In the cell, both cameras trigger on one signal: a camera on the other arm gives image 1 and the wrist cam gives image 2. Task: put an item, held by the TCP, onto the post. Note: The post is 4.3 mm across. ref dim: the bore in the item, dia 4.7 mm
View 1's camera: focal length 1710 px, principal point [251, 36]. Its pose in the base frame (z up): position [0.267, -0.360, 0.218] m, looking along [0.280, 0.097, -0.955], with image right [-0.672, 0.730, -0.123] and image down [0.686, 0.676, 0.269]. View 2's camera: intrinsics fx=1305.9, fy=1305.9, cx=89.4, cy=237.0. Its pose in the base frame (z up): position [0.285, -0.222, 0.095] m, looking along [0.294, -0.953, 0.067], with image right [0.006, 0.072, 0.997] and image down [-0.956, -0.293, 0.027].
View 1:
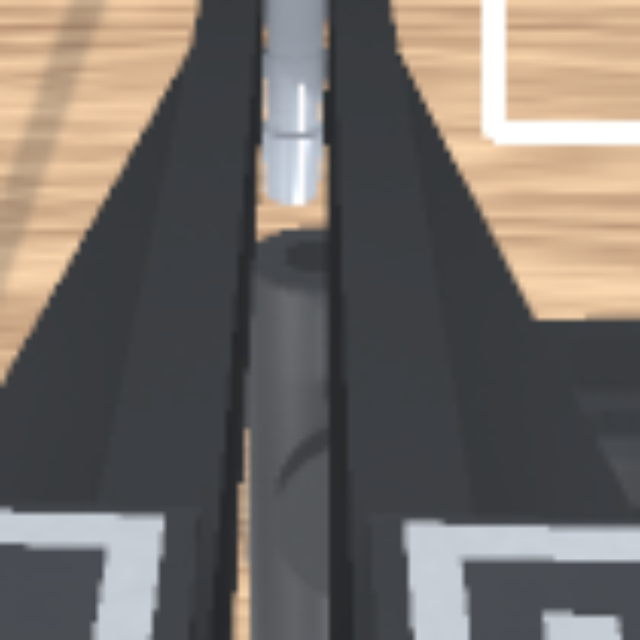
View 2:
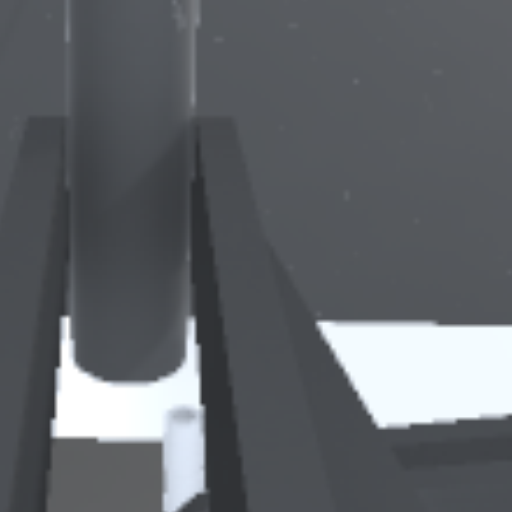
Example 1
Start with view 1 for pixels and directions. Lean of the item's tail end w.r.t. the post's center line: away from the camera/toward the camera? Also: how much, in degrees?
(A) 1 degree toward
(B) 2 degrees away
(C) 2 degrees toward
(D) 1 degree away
C
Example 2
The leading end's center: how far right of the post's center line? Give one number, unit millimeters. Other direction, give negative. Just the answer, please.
+1.6
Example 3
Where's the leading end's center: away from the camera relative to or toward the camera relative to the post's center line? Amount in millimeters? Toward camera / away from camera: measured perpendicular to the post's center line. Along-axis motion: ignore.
away, 4.8 mm
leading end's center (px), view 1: [314, 256]
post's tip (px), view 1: [291, 193]
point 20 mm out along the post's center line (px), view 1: [286, 444]
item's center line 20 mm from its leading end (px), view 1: [315, 496]
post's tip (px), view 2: [183, 415]
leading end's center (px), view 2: [128, 355]
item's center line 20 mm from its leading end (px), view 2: [130, 145]
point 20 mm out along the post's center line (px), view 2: [179, 215]
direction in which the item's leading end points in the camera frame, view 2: [0.01, 0.90, 0.44]
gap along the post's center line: 7.3 mm
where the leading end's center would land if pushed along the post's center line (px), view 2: [131, 426]
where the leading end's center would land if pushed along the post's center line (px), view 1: [316, 162]
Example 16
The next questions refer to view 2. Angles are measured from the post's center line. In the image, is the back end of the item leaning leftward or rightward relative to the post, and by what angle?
Rightward, 2°
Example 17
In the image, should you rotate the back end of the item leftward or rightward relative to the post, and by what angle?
Leftward, 2°
